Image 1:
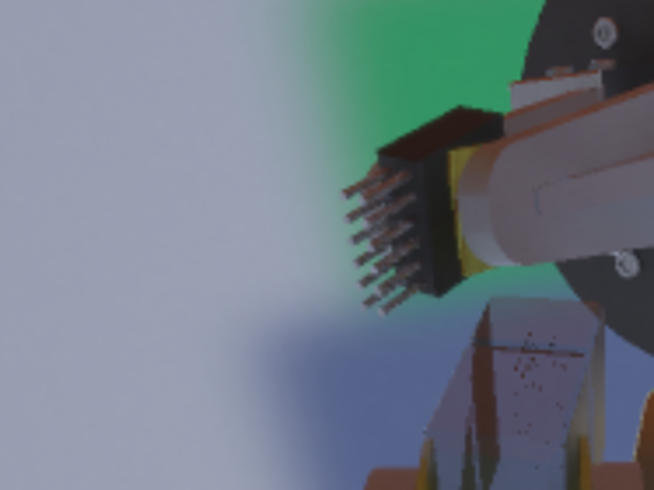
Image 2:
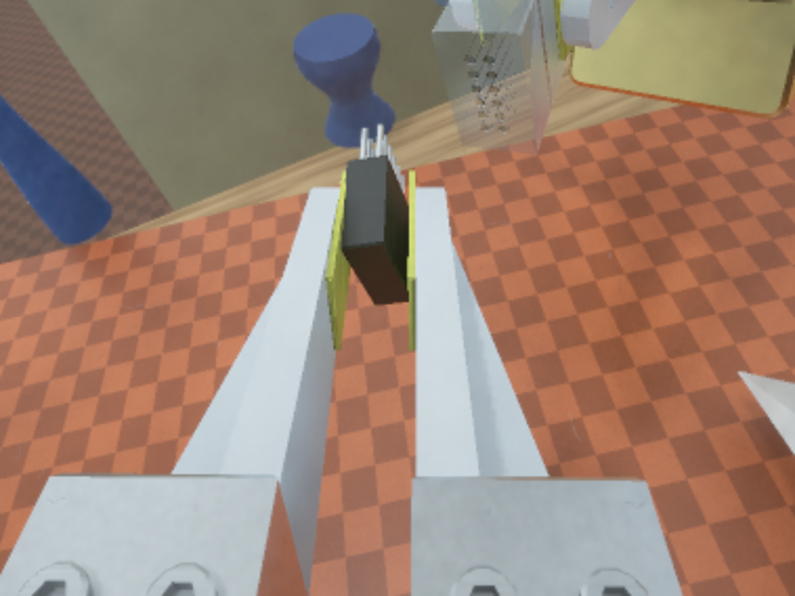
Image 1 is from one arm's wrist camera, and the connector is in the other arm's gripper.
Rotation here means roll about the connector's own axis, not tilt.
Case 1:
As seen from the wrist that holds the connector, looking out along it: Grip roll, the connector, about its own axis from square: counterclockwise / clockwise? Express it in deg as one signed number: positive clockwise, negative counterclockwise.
-14

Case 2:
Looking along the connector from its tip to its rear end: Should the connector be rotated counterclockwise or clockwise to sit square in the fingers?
counterclockwise
